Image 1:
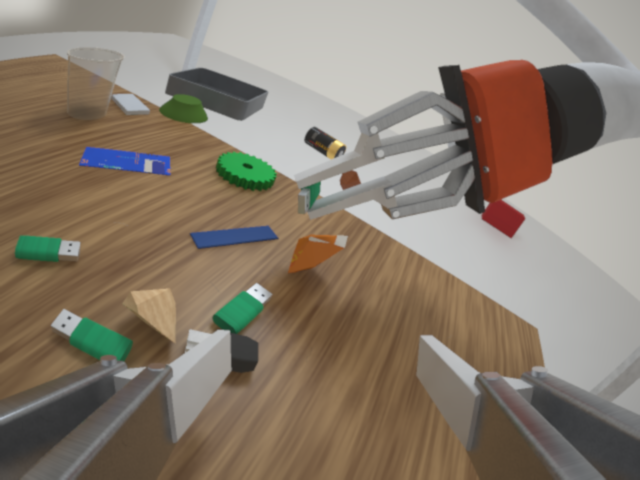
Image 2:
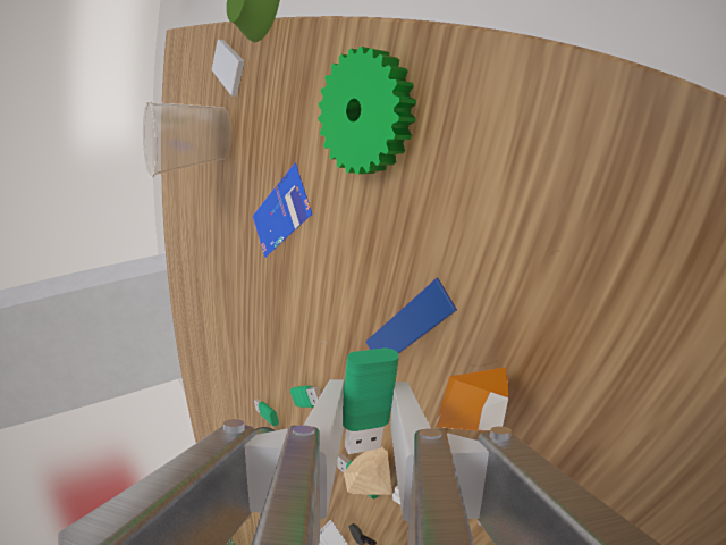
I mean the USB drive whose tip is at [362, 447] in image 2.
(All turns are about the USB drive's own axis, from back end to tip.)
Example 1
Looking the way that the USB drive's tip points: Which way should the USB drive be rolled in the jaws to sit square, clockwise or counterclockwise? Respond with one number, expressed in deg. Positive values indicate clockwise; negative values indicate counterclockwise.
20
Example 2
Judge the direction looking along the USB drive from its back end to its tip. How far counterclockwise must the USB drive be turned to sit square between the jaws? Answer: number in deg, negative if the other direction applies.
-20
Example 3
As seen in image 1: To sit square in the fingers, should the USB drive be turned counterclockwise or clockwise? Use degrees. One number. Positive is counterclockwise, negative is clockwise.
20
